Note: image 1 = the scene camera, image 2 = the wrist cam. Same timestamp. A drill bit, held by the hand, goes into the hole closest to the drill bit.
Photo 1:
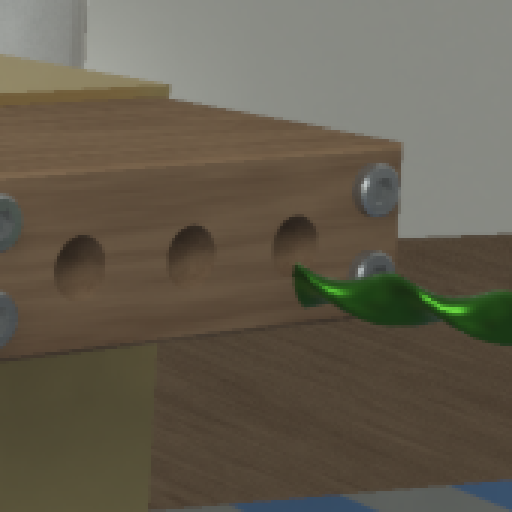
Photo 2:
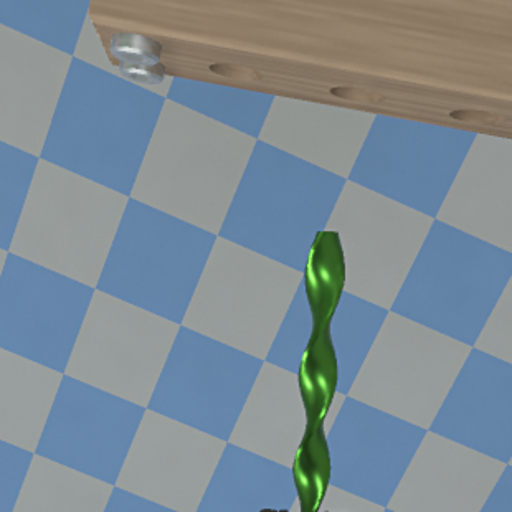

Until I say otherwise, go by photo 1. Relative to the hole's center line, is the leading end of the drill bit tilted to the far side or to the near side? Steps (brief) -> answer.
Leading end at (301, 285)
20 mm back along its center line: (453, 310)
If it were straight, that would be at (434, 316)
The difference has a component of 19.7 px to the far side
At about 6.35 px/mm, that's 19.7 / 6.35 = 3.1 mm
Its back end leans asin(3.1 / 20) = 9° that way, so its leading end points to the near side
So: near side

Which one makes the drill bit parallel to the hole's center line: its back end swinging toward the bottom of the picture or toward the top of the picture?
down

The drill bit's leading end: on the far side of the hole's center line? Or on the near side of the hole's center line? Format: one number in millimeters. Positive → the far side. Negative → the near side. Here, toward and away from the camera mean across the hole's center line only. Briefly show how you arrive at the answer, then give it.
Photo 1: leading end at (301, 285), hole at (191, 257)
Photo 2: leading end at (327, 232), hole at (357, 94)
Let g be the gap along the axis, d the offset away from photo 1's camera, and s the offset downward in photo 1
s ≈ 0.2 mm
In photo 1 it looks 12.5 mm out along the axis: 0.69 g + 0.72 d = 12.5
In photo 2 it looks 17.3 mm out along the axis: 0.98 g + 0.08 d + 0.2 s = 17.3
Solving: g = 17.6 mm, d = 0.5 mm
So: +0.5
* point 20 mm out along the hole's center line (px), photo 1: (314, 286)
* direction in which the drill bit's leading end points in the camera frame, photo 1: [-0.78, -0.08, 0.62]
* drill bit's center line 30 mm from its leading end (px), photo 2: (313, 438)
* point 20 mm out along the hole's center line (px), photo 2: (321, 248)
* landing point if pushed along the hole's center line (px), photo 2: (359, 95)
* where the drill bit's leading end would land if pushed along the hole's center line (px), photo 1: (193, 259)
